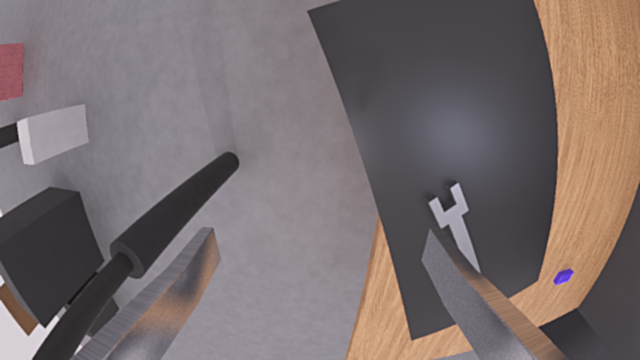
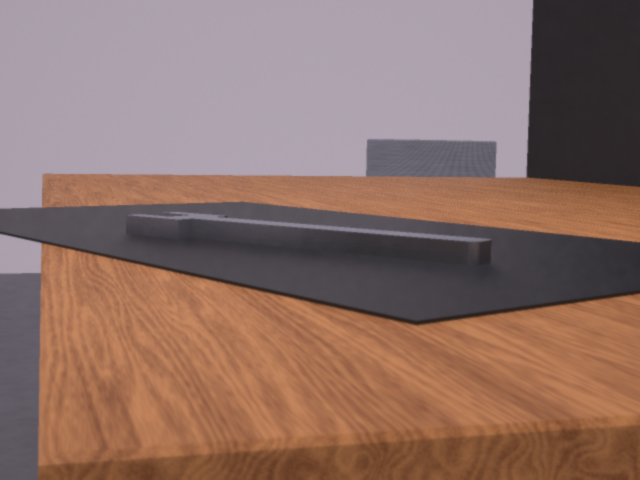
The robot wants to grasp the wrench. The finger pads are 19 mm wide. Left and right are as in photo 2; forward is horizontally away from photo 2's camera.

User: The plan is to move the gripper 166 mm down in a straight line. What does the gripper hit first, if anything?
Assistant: Nothing
